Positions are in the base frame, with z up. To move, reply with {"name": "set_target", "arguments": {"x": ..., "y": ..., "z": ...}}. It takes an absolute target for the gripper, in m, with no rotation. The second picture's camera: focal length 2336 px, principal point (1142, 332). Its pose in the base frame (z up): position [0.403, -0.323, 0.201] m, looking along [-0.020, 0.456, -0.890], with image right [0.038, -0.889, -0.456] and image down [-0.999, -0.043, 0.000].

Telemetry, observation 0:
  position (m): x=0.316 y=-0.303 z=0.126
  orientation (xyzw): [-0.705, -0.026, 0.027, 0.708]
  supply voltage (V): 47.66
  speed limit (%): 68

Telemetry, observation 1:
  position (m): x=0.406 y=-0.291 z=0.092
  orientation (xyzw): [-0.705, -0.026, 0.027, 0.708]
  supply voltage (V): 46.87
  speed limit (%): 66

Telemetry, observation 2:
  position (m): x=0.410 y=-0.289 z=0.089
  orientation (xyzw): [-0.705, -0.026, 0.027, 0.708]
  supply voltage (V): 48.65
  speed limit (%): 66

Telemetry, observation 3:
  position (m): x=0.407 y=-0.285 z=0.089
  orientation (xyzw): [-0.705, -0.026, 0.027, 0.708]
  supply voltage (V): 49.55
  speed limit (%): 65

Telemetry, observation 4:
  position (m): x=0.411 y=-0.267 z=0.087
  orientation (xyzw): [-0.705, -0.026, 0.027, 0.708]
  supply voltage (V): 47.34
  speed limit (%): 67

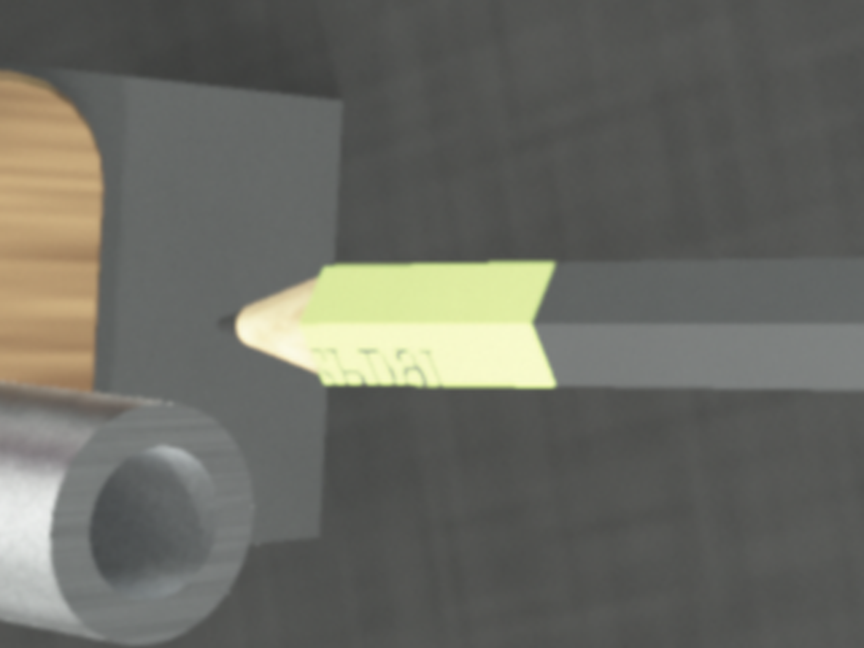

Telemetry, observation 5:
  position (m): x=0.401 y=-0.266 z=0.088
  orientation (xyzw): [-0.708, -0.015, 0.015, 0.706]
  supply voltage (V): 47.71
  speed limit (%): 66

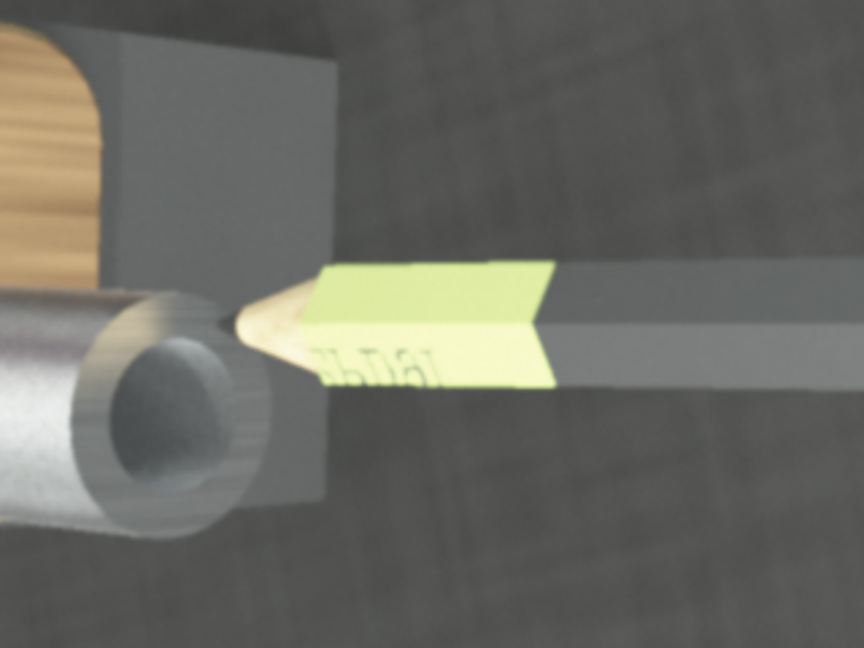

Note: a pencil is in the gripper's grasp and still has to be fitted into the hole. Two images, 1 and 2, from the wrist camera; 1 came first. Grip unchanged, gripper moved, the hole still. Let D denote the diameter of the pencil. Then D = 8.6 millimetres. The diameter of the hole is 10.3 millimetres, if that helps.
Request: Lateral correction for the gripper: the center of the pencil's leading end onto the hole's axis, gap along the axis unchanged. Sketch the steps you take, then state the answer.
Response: Now at x=0.401 y=-0.266 z=0.088
Move by x=-0.006 y=0.000 z=0.003
x: 0.401 - 0.006 = 0.395
y: -0.266 + 0.000 = -0.266
z: 0.088 + 0.003 = 0.091
Answer: {"name": "set_target", "arguments": {"x": 0.395, "y": -0.266, "z": 0.091}}
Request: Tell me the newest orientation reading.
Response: [-0.708, -0.015, 0.015, 0.706]
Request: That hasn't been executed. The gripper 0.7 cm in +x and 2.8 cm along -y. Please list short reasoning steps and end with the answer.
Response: Now at x=0.401 y=-0.266 z=0.088
Move by x=0.007 y=-0.028 z=0.000
x: 0.401 + 0.007 = 0.408
y: -0.266 - 0.028 = -0.294
z: 0.088 + 0.000 = 0.088
Answer: {"name": "set_target", "arguments": {"x": 0.408, "y": -0.294, "z": 0.088}}
